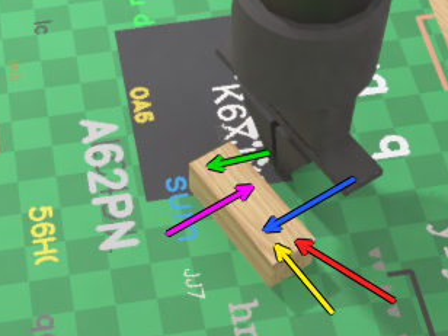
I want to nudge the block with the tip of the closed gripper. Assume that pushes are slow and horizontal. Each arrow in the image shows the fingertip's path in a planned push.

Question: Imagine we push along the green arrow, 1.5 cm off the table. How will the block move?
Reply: It slides, and turns counterclockwise by about 30° (seen from above).
